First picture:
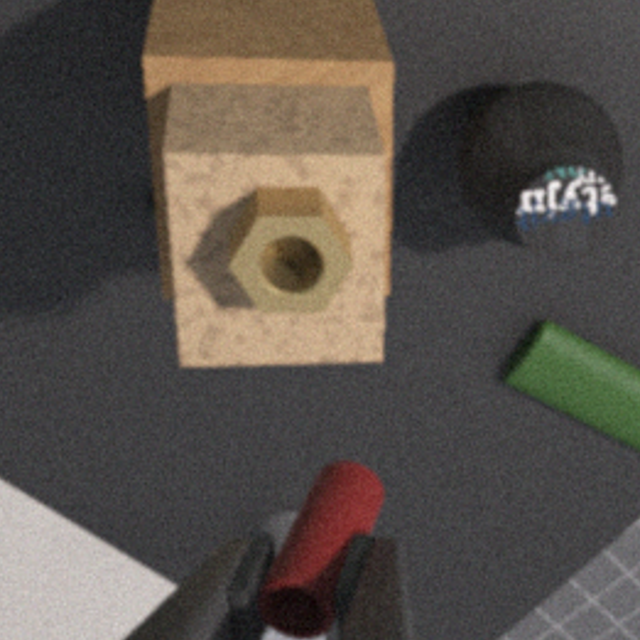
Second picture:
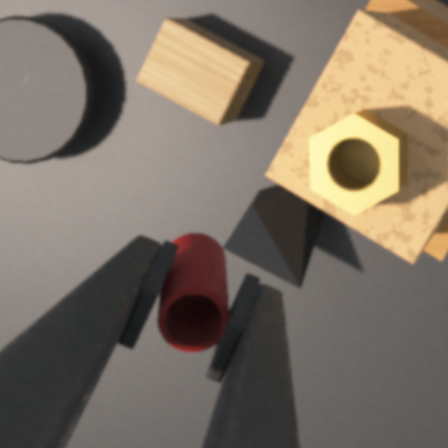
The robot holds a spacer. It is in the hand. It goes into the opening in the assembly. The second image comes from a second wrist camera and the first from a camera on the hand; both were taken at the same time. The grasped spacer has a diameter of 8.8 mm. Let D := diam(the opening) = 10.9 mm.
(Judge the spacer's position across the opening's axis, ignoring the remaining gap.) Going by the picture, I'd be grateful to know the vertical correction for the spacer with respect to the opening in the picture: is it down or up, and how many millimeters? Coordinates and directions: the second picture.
Up, 4.8 mm
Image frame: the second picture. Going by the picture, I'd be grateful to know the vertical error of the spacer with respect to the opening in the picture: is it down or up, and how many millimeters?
Down, 4.8 mm
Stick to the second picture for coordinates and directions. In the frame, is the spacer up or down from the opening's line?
It's down from the line in the frame.
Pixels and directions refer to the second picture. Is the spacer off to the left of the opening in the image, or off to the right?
It's off to the left.
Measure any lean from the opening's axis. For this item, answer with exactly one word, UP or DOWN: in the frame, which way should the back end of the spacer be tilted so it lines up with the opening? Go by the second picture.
UP
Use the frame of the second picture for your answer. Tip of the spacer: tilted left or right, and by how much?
Left by 17.6°
